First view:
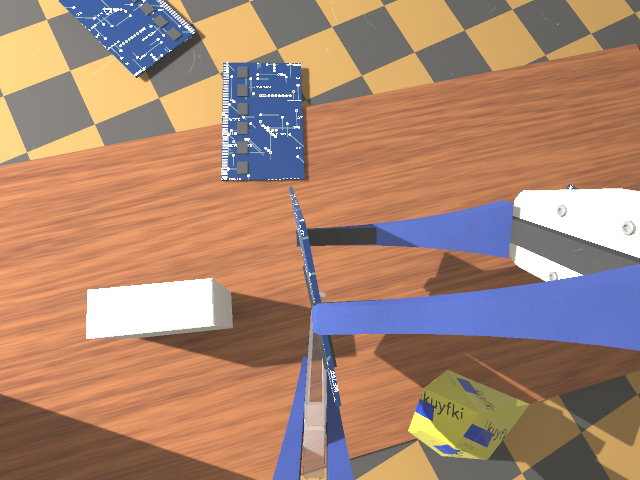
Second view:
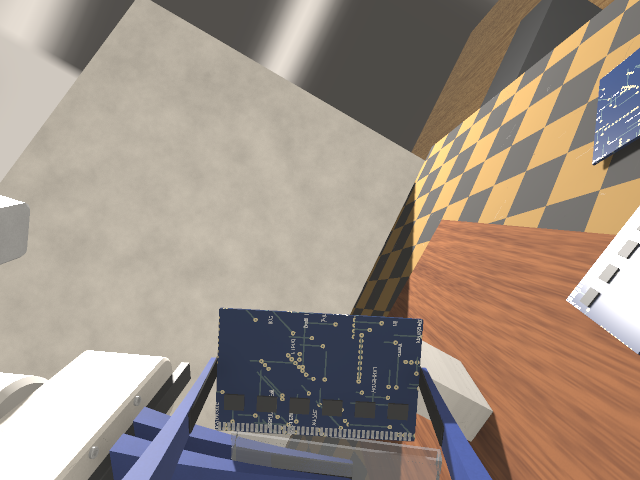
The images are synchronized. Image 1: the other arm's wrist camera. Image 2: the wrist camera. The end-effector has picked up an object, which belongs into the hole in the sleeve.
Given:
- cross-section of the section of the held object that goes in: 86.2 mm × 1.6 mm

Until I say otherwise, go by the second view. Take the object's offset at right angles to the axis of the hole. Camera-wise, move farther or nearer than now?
Farther
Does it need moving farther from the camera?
Yes.
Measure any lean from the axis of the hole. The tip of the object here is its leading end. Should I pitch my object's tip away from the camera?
Yes.
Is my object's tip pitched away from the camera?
No.
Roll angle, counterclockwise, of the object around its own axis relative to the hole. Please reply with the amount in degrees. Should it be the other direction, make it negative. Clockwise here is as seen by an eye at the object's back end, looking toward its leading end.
7
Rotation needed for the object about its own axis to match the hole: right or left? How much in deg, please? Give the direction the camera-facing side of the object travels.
Left, 7°
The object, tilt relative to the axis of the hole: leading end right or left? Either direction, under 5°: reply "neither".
neither
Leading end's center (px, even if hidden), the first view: [321, 336]
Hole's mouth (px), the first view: [317, 333]
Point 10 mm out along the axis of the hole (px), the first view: [318, 310]
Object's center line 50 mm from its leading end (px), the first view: [296, 208]
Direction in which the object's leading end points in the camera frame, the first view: [0.18, 0.96, 0.23]
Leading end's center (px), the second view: [314, 435]
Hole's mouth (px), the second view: [334, 440]
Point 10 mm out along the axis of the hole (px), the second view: [335, 421]
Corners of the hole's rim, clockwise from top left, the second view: [237, 424], [437, 451], [438, 458], [234, 430]
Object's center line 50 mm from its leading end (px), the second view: [320, 321]
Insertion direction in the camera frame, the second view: [-0.04, 0.96, 0.28]
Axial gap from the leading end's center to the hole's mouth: 3.2 mm
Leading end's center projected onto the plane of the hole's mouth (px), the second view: [314, 441]
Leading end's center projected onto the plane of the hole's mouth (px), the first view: [321, 343]
